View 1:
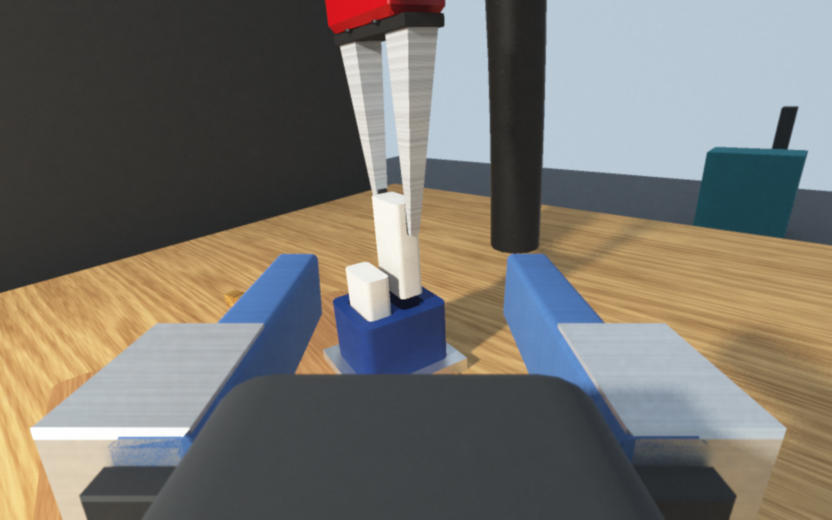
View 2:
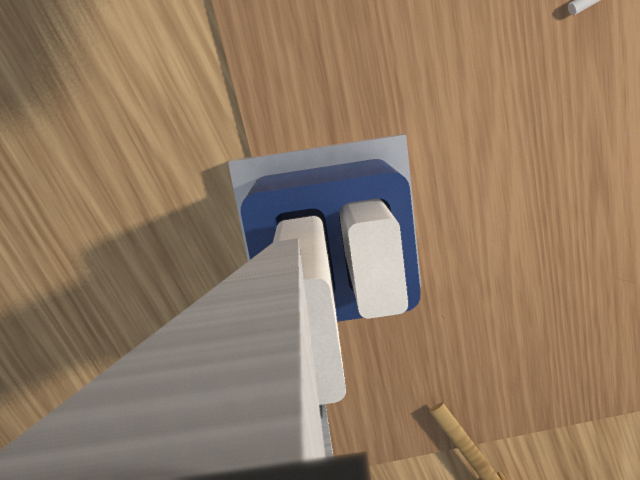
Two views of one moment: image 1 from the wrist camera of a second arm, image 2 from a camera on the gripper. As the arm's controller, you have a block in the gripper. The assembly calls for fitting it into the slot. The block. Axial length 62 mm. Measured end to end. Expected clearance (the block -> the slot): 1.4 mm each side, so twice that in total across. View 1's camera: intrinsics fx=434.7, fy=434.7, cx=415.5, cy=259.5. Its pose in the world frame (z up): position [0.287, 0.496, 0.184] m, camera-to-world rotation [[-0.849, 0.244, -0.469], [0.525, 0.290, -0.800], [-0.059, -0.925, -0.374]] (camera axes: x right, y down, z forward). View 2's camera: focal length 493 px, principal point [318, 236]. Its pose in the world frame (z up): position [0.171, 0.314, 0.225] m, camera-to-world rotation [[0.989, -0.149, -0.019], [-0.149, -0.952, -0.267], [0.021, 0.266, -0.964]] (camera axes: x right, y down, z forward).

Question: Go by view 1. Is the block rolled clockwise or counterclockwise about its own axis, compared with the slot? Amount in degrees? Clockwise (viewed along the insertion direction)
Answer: 0.0 degrees

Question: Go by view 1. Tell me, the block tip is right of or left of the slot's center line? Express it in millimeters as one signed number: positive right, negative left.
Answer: -0.1

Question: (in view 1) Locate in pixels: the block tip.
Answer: [400, 287]

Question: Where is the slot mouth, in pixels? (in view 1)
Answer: [401, 297]

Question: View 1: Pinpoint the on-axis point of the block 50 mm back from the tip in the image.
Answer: [395, 217]

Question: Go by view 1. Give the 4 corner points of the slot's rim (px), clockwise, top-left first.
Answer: [377, 291], [400, 284], [427, 302], [402, 311]

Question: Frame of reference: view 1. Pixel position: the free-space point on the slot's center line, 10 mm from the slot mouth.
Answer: [400, 283]

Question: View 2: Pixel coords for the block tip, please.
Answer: [305, 262]

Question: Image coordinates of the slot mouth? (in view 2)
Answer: [305, 256]

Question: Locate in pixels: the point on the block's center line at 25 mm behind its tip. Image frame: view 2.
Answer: [305, 287]

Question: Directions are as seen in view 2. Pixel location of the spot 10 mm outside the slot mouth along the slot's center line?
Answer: [305, 265]

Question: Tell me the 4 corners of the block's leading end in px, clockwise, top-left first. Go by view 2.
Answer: [275, 221], [321, 214], [334, 301], [290, 307]

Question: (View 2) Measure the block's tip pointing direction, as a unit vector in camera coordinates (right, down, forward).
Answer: [-0.02, -0.27, 0.96]

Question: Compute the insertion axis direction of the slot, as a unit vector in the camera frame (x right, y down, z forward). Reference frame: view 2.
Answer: [-0.02, -0.27, 0.96]

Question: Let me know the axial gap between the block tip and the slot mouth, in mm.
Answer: 7.3 mm

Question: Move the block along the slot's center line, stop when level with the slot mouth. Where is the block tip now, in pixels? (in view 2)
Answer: [305, 256]

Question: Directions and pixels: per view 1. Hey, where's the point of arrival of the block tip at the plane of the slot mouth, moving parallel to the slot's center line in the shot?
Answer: [401, 297]

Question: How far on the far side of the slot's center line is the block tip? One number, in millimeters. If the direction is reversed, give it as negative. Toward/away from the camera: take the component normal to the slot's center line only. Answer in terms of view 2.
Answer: -0.1
